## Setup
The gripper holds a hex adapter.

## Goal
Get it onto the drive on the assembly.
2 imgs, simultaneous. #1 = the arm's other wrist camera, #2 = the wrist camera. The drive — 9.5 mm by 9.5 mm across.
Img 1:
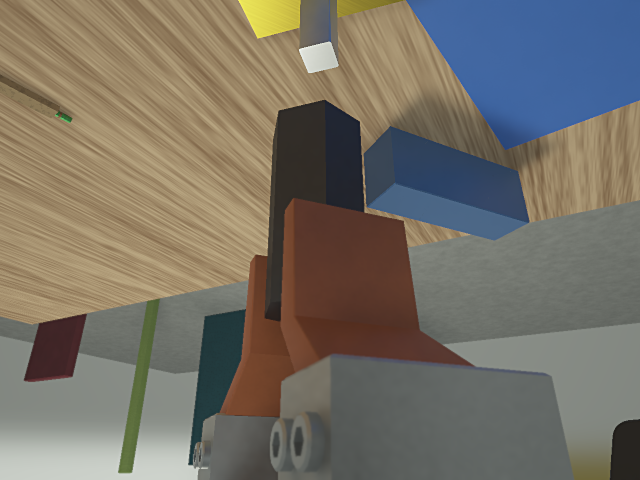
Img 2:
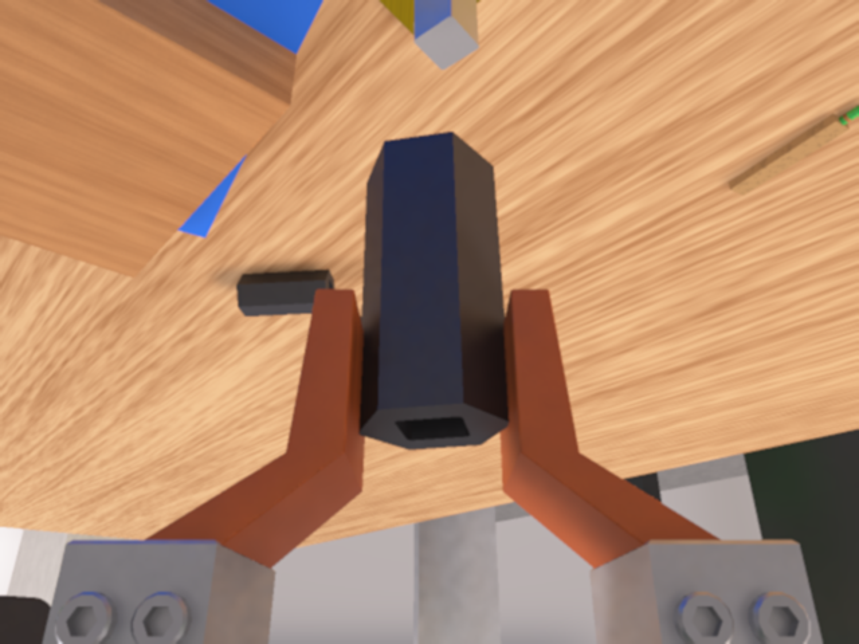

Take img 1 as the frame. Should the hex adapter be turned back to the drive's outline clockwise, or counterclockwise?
counterclockwise

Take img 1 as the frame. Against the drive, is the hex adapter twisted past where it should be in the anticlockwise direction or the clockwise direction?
clockwise

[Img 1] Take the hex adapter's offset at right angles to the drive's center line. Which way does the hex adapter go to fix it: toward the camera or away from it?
Away from the camera, 4.2 mm.

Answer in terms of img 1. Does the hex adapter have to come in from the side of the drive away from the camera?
No

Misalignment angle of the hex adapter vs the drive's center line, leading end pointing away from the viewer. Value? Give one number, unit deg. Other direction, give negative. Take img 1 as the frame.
-1
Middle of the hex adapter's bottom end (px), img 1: (315, 130)
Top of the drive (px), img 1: (319, 58)
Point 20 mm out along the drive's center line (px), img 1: (319, 111)
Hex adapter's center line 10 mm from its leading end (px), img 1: (315, 163)
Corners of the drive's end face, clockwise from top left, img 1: (298, 49), (330, 41), (339, 66), (308, 73)
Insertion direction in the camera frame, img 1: [0.00, -0.90, 0.44]
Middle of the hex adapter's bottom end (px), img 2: (429, 173)
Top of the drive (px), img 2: (446, 44)
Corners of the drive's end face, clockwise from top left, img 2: (412, 41), (451, 15), (480, 47), (442, 71)
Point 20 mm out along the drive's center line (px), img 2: (448, 121)
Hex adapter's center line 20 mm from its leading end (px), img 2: (430, 268)
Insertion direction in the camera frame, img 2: [0.00, -0.90, 0.45]
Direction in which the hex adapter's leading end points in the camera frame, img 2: [-0.02, -0.89, 0.45]
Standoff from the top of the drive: 29.9 mm
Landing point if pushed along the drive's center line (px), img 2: (428, 54)
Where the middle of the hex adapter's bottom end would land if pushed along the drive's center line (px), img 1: (315, 46)

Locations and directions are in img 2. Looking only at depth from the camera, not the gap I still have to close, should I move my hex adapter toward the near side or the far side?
Toward the near side.
